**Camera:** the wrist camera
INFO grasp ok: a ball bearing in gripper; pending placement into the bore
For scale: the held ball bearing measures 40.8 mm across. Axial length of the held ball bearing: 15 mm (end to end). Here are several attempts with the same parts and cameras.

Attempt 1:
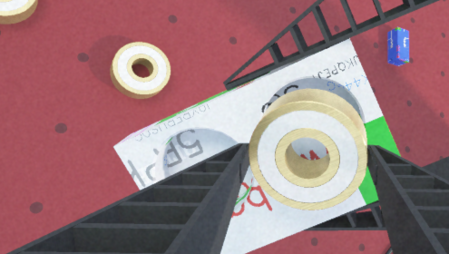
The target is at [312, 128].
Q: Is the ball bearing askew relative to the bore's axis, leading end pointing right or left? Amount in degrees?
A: Right, 4 degrees

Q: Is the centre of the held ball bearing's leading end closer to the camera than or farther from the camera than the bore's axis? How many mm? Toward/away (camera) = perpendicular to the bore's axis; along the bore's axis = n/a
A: 0.0 mm

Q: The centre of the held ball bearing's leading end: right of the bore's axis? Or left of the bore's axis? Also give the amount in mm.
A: 0.0 mm

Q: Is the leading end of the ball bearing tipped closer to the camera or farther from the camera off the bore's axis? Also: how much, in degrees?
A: Closer, 4 degrees

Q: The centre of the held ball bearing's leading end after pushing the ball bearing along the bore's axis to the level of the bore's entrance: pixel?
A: [312, 128]

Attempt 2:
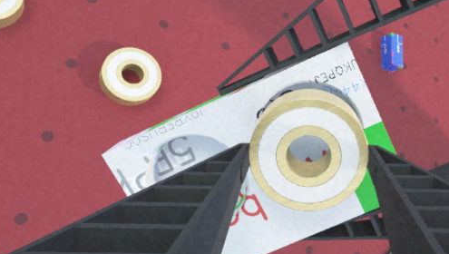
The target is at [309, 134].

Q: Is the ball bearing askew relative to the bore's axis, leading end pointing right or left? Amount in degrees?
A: 0 degrees

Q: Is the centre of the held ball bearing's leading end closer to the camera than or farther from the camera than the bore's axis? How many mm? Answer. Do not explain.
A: 0.0 mm

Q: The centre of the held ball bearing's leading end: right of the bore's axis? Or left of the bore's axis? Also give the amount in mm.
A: 0.0 mm

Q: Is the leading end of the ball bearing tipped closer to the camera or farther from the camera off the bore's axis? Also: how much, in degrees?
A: 0 degrees

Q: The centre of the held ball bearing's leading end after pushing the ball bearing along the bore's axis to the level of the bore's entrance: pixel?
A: [309, 134]

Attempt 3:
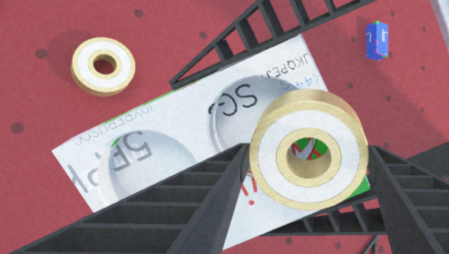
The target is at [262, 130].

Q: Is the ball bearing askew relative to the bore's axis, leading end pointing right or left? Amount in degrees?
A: 0 degrees

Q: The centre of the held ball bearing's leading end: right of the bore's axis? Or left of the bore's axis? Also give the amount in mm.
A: Right, 18.0 mm

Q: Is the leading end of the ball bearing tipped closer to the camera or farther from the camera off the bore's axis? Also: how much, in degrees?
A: Closer, 2 degrees

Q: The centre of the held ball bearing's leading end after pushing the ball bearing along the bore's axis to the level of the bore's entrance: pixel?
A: [309, 135]

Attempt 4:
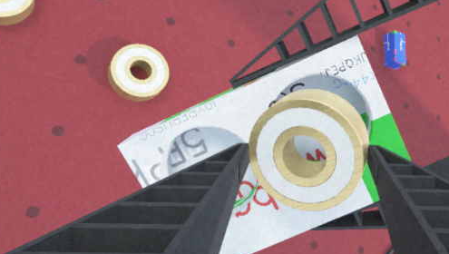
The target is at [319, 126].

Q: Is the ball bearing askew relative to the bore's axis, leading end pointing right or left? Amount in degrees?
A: Right, 14 degrees

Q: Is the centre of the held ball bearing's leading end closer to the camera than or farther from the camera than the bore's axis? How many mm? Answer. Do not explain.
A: Farther, 1.8 mm

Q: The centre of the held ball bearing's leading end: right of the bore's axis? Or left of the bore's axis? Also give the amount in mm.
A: Left, 2.4 mm

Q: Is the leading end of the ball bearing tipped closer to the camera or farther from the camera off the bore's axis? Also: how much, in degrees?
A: Closer, 1 degree

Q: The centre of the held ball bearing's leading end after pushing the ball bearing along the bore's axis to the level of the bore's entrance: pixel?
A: [313, 130]

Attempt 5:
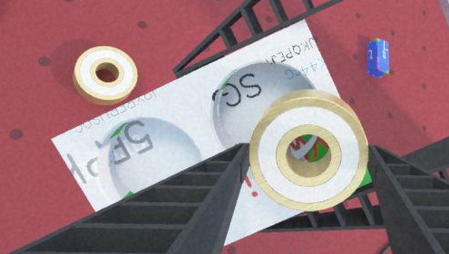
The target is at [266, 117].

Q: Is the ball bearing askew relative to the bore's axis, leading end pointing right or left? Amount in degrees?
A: 0 degrees

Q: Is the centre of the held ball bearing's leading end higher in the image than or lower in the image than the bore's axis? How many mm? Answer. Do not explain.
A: Lower, 8.7 mm

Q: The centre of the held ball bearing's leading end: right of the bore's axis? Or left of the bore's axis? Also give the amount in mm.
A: Right, 16.0 mm

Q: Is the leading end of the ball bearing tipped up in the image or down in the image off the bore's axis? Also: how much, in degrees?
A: Up, 1 degree

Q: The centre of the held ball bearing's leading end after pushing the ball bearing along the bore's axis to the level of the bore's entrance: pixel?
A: [309, 139]

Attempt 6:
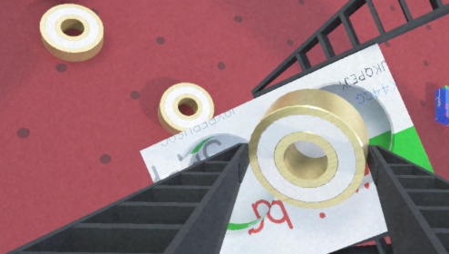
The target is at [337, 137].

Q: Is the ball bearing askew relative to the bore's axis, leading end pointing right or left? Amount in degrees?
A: Right, 2 degrees

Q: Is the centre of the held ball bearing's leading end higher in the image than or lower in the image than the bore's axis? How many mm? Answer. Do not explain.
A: Higher, 0.3 mm

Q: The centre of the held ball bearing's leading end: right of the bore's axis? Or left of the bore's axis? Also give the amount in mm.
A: Left, 8.3 mm

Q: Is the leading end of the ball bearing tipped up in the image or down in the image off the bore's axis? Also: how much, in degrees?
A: Up, 21 degrees

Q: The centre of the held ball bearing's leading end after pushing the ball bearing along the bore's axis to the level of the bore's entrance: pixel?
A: [316, 136]
